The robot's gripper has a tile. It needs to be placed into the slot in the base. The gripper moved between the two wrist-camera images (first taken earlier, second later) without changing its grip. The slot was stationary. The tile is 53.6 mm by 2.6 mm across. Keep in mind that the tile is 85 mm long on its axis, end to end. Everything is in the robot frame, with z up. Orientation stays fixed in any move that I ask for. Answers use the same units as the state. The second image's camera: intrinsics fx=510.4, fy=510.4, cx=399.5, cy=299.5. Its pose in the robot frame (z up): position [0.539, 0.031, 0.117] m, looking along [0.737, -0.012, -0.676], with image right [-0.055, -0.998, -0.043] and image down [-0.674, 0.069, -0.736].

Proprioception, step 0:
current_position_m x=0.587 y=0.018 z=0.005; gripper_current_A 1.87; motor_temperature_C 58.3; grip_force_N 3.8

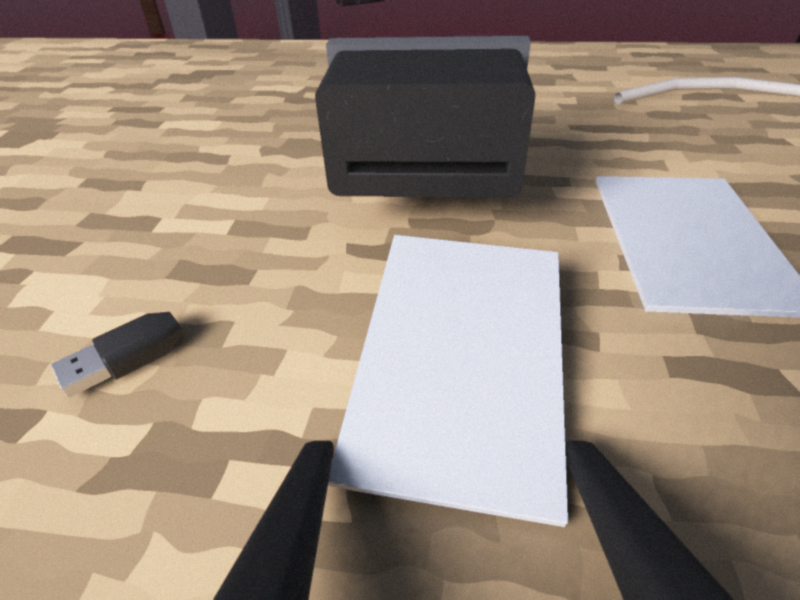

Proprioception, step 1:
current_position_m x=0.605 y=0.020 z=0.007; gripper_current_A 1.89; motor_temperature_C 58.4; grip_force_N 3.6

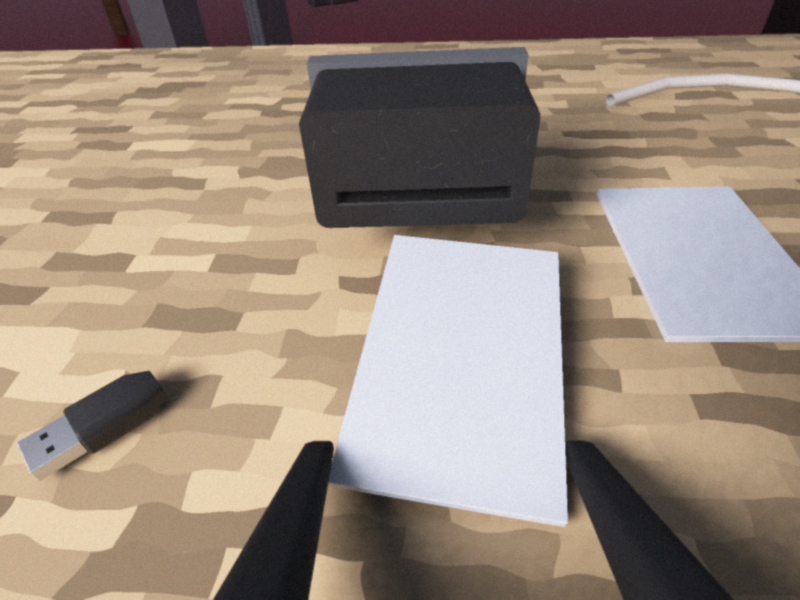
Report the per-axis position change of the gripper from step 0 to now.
x=0.018 y=0.002 z=0.002

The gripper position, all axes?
x=0.605 y=0.020 z=0.007

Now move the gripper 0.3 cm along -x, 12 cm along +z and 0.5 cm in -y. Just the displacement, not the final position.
x=-0.003 y=-0.005 z=0.120
